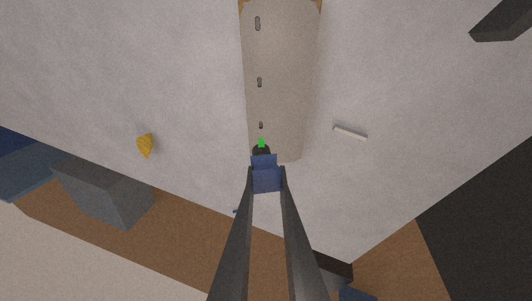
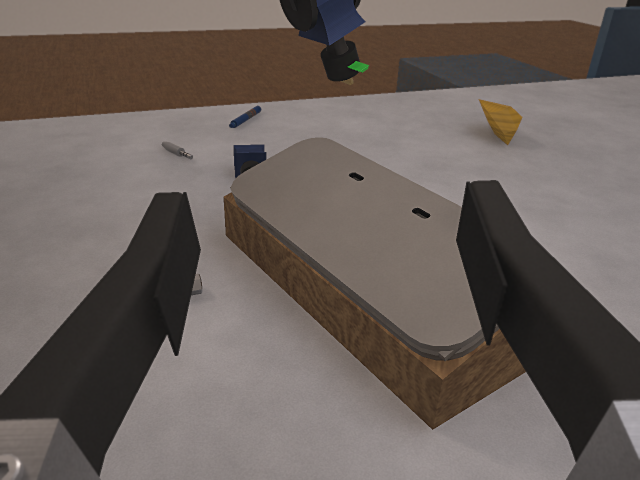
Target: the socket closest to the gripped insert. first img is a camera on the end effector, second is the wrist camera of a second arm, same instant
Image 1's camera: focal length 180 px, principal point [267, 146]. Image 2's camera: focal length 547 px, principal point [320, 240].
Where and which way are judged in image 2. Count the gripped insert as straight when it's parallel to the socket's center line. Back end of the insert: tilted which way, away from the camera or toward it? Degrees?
Toward the camera, 3°

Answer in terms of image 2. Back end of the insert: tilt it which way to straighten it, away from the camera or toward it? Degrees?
Away from the camera, 3°

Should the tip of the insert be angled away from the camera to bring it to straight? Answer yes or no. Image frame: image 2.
no

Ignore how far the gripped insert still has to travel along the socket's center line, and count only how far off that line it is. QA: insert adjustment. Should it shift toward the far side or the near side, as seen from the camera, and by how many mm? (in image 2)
Far side, 6 mm

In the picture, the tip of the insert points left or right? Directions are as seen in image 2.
right

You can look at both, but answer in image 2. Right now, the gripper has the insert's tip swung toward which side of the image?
Right

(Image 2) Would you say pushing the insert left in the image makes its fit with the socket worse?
No

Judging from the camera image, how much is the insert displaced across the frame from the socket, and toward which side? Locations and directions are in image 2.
4 mm toward the right
